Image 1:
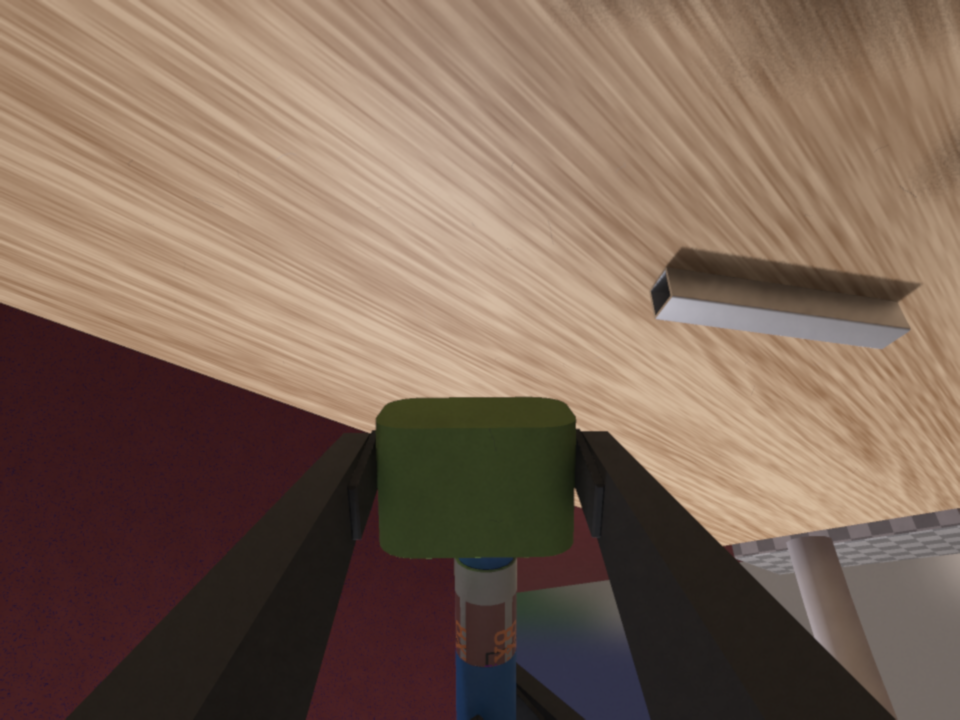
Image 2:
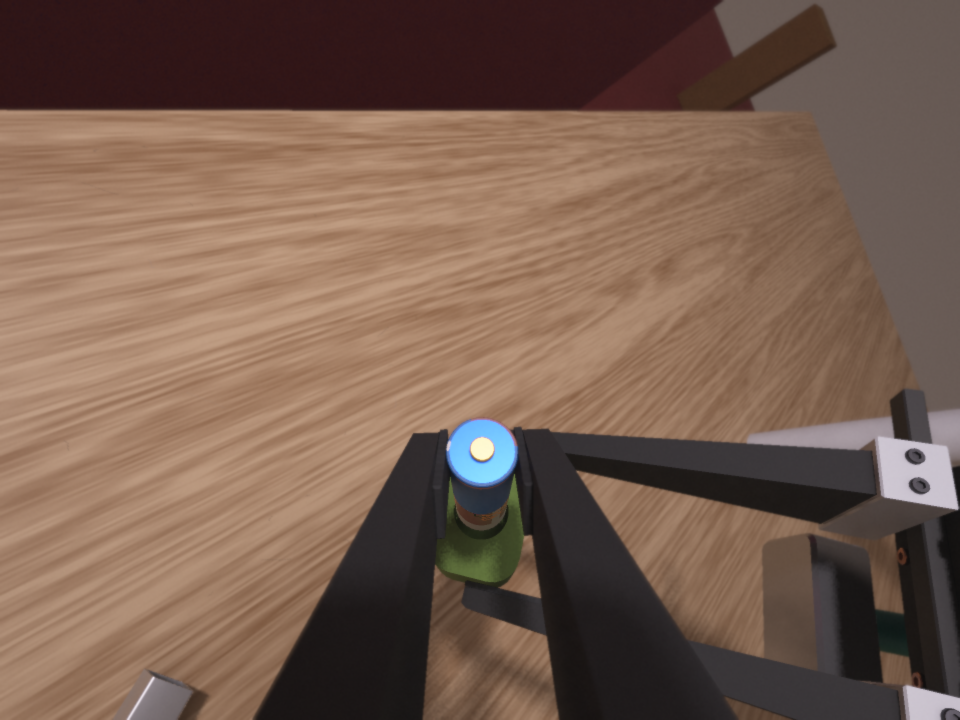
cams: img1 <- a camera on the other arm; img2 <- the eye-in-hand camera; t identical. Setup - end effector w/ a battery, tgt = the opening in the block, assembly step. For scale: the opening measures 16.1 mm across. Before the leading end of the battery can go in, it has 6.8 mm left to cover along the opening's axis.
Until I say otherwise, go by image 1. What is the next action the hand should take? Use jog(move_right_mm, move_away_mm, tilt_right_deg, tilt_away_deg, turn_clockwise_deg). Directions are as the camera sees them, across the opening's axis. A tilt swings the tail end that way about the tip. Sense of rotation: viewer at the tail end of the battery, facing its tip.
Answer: jog(0.5, -0.1, 0, 0, 0)
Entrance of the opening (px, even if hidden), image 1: (488,526)
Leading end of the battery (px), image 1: (485,553)
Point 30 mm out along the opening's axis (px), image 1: (488,646)
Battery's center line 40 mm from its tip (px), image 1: (486,709)
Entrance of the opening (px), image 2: (481,511)
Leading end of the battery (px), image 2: (481,504)
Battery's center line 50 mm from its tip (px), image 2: (482,450)
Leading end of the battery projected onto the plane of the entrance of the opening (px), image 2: (481,509)
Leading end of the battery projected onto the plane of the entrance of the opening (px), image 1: (485,525)
